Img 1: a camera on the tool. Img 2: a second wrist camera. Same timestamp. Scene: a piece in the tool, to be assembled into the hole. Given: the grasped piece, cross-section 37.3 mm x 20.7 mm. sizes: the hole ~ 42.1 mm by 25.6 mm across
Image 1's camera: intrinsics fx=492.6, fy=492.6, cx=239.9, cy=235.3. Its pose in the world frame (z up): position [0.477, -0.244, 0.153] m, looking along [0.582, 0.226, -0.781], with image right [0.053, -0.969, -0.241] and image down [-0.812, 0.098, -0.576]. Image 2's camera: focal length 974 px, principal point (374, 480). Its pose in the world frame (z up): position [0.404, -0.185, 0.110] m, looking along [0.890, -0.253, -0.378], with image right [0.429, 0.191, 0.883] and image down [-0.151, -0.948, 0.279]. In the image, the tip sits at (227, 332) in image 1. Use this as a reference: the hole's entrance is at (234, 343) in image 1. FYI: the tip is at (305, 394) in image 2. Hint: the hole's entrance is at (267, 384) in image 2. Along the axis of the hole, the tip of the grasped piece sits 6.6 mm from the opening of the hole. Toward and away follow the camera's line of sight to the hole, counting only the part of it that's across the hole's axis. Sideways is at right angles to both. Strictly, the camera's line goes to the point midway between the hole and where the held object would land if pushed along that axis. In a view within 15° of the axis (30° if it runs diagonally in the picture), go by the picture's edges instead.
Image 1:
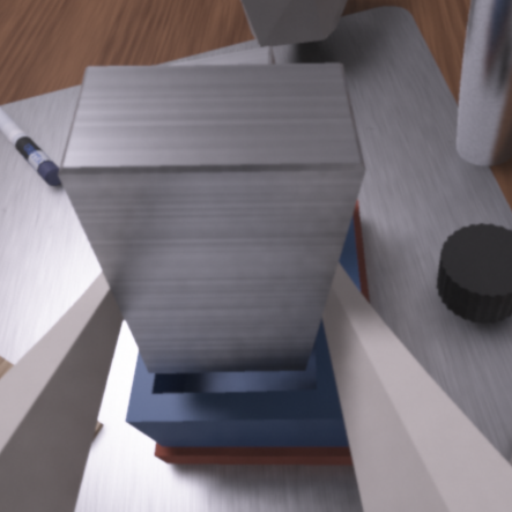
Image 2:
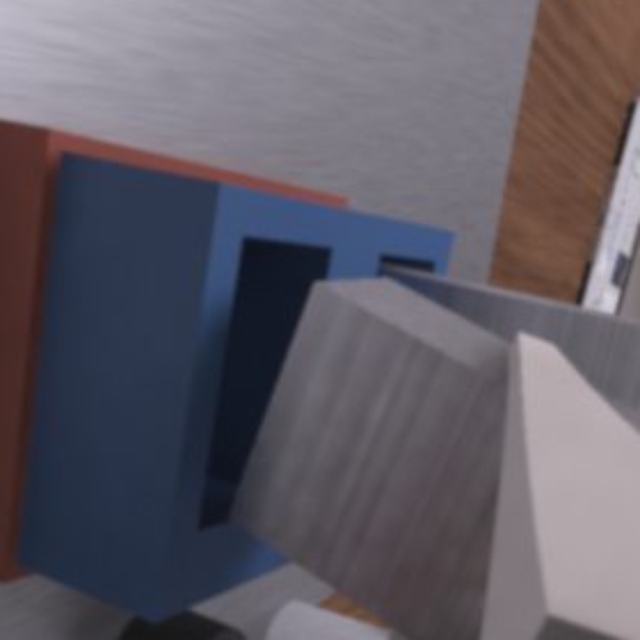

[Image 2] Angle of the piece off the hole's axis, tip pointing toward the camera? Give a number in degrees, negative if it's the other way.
2
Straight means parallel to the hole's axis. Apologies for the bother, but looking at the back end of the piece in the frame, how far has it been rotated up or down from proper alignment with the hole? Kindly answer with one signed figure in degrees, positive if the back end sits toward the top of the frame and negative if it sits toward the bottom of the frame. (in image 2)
-14°
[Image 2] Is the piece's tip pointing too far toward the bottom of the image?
No
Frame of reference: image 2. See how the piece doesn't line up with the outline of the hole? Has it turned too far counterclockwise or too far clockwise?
counterclockwise
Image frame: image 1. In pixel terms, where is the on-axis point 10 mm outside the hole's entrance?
(223, 326)
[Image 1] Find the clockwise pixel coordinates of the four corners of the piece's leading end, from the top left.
(158, 299), (295, 296), (302, 369), (152, 371)
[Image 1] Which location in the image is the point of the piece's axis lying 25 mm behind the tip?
(224, 283)
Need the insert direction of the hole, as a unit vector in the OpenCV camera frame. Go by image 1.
[0.24, 0.58, 0.78]
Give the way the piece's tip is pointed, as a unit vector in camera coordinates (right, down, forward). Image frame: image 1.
[0.00, 0.57, 0.82]
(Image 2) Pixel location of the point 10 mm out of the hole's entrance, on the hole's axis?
(325, 400)
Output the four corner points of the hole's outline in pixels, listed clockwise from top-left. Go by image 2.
(242, 235), (332, 247), (287, 501), (196, 532)
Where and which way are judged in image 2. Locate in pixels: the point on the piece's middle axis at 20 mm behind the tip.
(416, 461)
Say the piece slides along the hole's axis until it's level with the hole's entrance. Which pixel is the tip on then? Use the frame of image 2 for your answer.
(267, 383)
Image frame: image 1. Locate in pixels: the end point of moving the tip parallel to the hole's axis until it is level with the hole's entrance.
(233, 343)
